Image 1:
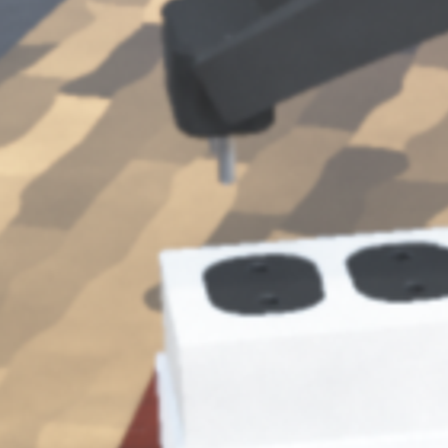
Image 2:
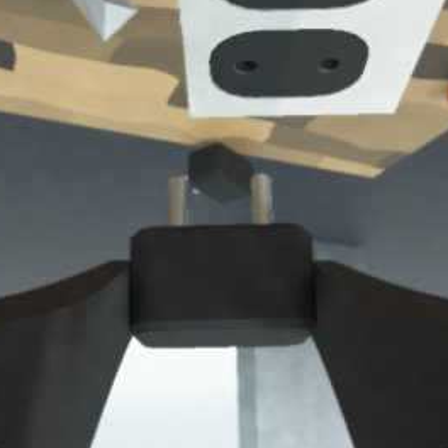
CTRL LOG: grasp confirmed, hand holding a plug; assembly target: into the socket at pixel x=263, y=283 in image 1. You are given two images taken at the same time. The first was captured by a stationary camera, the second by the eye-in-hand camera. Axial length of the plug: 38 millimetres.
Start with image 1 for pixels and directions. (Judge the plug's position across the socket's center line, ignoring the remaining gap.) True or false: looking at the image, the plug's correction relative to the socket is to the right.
True
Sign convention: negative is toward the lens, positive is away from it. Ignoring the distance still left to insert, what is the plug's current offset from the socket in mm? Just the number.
15
